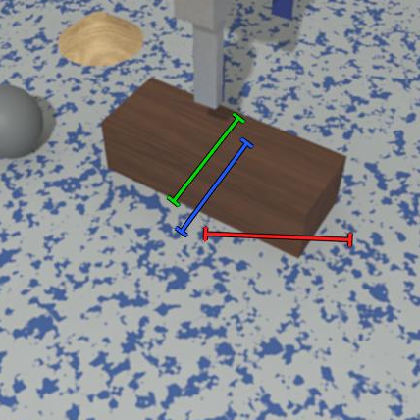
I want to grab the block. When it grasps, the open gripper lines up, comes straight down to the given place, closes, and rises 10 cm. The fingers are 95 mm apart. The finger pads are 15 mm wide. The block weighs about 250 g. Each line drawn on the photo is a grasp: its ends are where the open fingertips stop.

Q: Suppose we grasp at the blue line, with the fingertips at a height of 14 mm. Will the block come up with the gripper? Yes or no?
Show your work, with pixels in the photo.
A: Open fingertips: (181, 231) and (246, 143)
Way in: clear.
The fingers overlap it by 30 mm from their tips.
Width at the pads: 59 mm
Once gripped, the pads press on it head-on.
Weight: about 250 g
Center of mass: (220, 162), 4 mm horizontally from the middle of where it's gripped
The pads can hold that.
Answer: Yes
